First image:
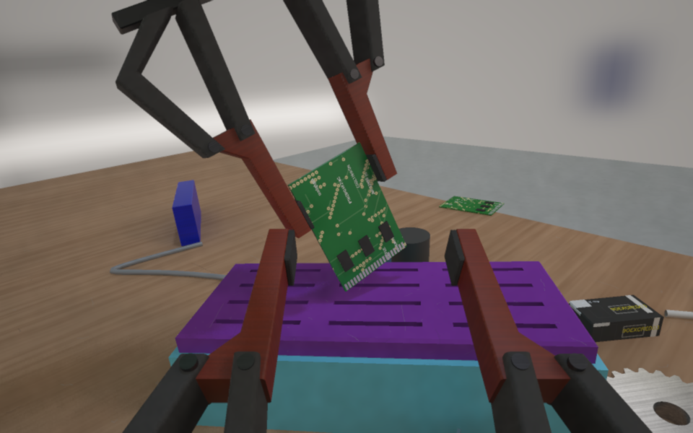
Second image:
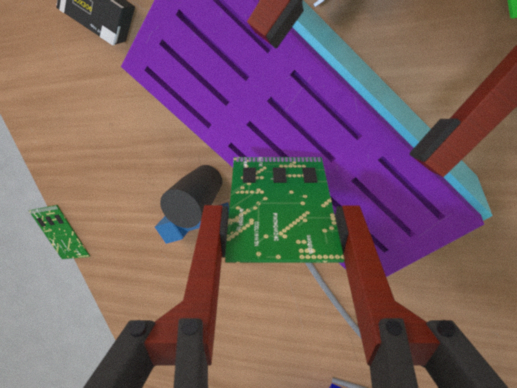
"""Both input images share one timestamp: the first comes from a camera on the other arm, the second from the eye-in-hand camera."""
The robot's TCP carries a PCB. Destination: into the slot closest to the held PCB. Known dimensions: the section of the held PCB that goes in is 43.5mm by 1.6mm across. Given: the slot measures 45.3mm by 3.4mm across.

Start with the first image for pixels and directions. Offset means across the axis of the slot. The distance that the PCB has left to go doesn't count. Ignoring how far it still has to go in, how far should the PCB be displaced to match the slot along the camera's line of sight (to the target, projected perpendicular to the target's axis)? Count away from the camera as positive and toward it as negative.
+3.6 mm
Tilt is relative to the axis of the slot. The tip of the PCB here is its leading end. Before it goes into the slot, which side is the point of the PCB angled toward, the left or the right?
It's angled toward the right.
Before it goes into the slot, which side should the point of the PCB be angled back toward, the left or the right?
It should be angled back toward the left.
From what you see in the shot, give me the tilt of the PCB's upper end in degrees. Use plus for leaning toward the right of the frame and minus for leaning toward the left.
-20°
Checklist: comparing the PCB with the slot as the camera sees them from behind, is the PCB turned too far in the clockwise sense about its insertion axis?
No
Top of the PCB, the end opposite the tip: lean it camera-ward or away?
Away
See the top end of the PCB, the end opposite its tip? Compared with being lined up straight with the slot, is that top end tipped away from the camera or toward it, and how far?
Toward the camera, 2 degrees.
